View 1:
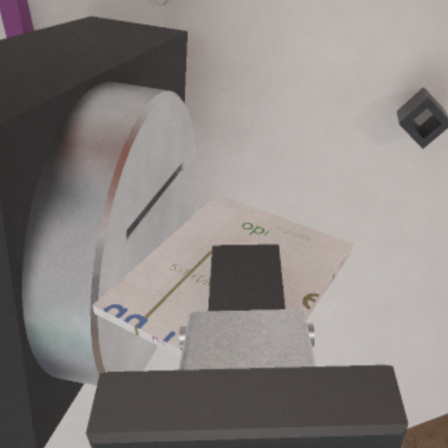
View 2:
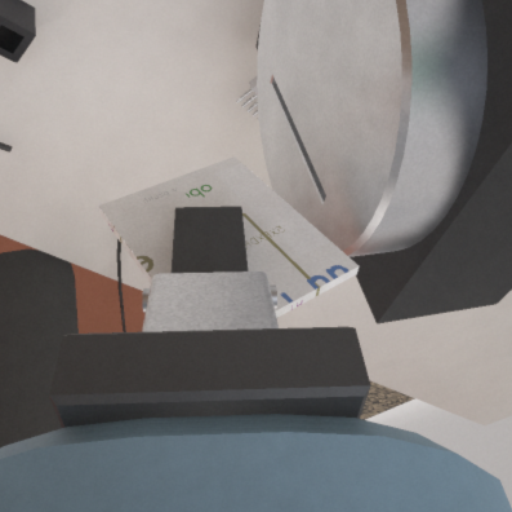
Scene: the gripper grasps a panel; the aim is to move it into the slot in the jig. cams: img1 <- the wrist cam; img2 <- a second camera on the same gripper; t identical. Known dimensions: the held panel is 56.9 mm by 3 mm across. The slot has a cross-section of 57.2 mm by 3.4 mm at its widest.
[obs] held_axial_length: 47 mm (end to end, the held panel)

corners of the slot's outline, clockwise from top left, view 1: [182, 162], [182, 170], [126, 241], [126, 231]
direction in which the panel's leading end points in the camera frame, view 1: [-0.87, -0.34, 0.35]
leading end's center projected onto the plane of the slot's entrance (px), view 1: [124, 239]
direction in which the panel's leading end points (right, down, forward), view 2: [0.83, -0.34, 0.44]
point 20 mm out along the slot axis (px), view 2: [237, 137]
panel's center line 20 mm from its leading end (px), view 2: [233, 233]
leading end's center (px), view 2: [289, 208]
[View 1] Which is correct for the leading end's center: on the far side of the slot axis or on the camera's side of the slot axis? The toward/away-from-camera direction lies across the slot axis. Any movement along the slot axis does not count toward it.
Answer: camera's side
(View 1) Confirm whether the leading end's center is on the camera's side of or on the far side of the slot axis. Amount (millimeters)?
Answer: 27 mm to the camera's side
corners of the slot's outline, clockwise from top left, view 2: [272, 75], [325, 195], [322, 203], [270, 83]
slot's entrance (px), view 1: [158, 196]
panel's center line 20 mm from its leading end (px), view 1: [221, 271]
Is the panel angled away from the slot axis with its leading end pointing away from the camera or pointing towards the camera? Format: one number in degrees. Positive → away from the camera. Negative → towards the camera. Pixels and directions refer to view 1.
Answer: 17.0
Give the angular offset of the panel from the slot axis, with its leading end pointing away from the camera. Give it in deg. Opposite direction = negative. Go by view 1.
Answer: 17.0
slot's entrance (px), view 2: [295, 133]
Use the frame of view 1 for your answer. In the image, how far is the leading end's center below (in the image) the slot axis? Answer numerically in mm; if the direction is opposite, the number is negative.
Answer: 15
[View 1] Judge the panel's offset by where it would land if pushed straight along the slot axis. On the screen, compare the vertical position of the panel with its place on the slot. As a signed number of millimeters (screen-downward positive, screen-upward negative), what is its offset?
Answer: +15 mm
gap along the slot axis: 12 mm
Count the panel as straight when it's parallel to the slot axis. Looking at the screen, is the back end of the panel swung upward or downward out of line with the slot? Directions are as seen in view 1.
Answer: downward
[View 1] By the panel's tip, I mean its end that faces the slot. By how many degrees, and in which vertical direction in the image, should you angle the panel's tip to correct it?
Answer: 10.2° down
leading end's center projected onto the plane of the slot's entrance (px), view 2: [326, 205]
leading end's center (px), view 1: [162, 246]
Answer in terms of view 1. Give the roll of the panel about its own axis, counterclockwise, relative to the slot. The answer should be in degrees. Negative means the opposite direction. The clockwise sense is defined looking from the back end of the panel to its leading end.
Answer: 11.4
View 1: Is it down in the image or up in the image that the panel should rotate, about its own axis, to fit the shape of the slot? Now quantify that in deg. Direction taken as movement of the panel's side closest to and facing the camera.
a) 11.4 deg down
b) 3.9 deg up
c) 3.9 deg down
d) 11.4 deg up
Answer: d
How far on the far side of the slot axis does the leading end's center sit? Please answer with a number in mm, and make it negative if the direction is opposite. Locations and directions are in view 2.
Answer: -20
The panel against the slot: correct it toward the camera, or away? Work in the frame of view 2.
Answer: away
